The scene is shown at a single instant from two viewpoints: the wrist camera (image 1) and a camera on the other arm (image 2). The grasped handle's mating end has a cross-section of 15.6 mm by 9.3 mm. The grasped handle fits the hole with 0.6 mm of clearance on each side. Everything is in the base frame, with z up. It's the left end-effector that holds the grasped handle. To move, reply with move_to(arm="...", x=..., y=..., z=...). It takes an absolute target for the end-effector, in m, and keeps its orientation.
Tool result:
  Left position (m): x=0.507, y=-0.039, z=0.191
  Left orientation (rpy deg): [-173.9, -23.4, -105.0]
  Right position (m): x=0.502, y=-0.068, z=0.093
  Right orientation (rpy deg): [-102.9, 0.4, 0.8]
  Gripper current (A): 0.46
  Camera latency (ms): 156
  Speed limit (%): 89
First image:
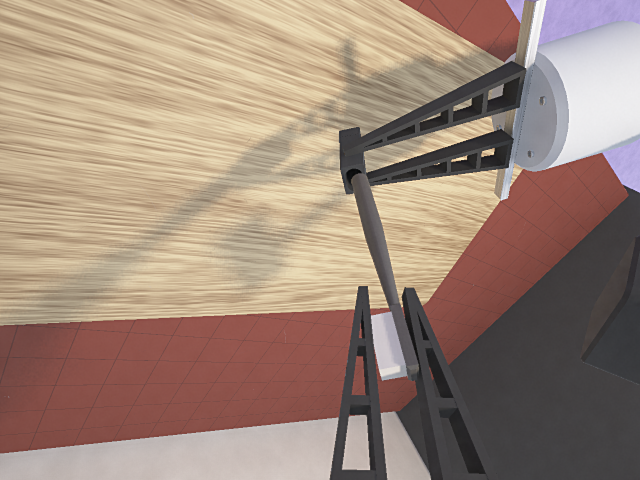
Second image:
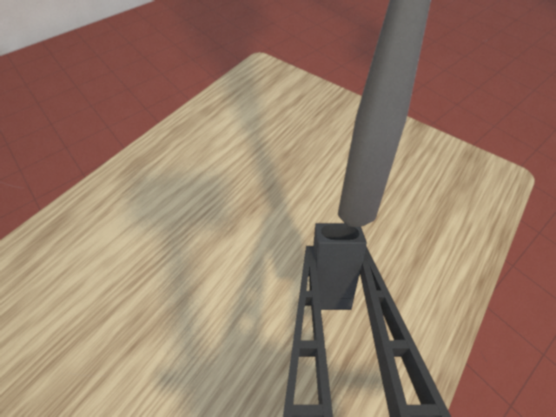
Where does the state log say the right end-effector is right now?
x=0.502, y=-0.068, z=0.093

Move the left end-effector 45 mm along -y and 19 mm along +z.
move_to(arm="left", x=0.507, y=-0.084, z=0.210)
